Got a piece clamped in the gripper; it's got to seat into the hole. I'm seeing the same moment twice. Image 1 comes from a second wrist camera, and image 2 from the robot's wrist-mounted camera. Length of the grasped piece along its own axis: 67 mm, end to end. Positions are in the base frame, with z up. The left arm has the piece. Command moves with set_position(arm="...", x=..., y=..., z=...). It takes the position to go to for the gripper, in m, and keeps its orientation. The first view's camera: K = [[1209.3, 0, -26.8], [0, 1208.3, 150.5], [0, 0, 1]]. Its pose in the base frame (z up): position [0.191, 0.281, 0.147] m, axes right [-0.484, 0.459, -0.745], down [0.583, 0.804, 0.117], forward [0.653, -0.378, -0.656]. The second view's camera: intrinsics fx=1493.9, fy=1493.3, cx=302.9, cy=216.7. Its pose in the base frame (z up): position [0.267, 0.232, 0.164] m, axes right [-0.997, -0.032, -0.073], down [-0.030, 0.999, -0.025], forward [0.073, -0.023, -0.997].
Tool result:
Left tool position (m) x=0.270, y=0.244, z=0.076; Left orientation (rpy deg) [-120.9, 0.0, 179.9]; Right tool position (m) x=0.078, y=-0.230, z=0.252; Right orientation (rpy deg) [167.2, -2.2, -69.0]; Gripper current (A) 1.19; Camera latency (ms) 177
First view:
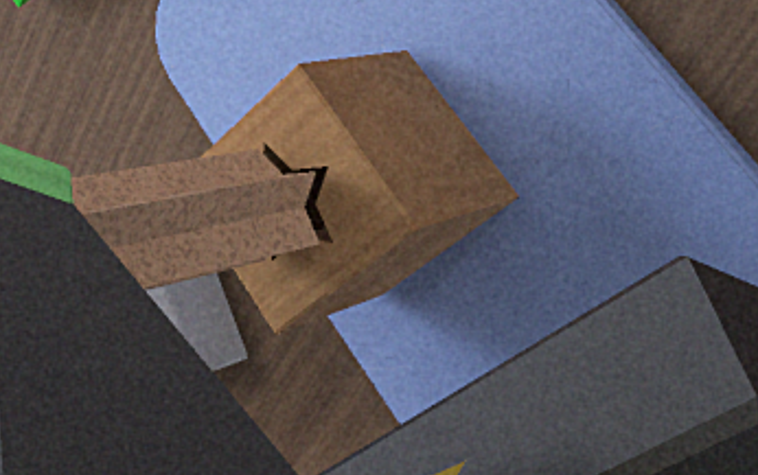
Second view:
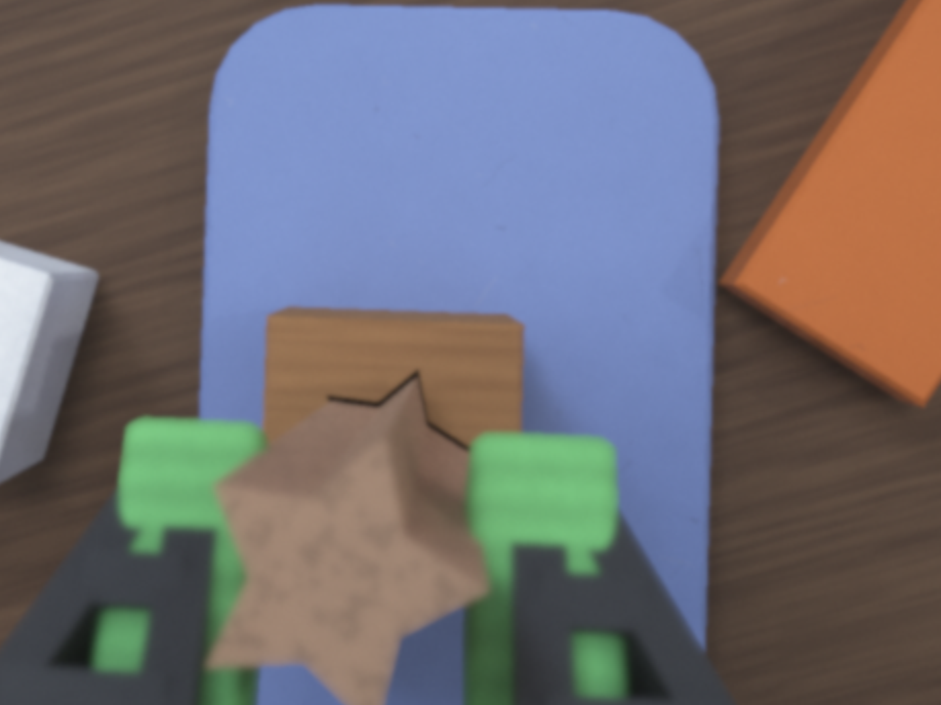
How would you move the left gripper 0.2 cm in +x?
set_position(arm="left", x=0.272, y=0.244, z=0.076)
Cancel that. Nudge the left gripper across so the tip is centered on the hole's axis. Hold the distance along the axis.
set_position(arm="left", x=0.270, y=0.244, z=0.076)
